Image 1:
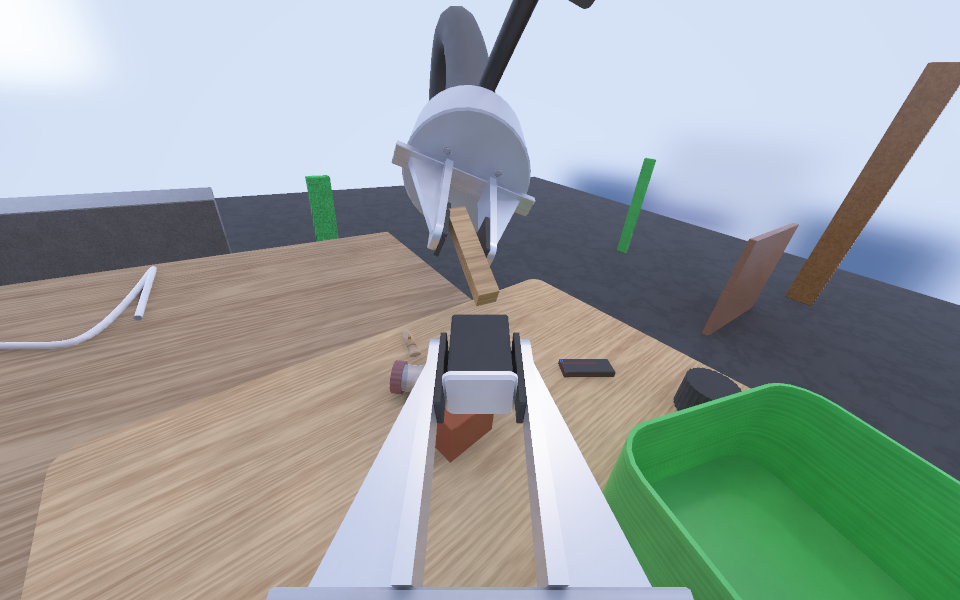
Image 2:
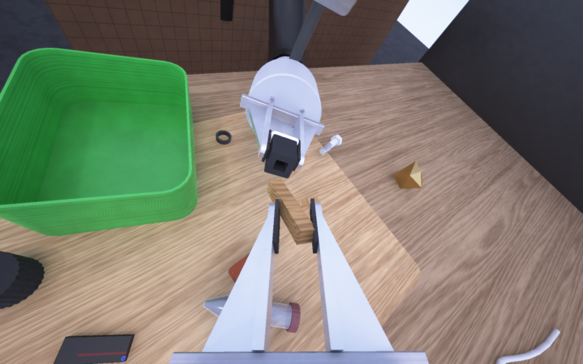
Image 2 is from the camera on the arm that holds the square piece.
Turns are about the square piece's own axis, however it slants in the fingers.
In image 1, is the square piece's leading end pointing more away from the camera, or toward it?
toward

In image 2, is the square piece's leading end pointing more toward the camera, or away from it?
away

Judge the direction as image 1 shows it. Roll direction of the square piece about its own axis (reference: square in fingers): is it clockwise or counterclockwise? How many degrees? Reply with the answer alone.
counterclockwise, 17°
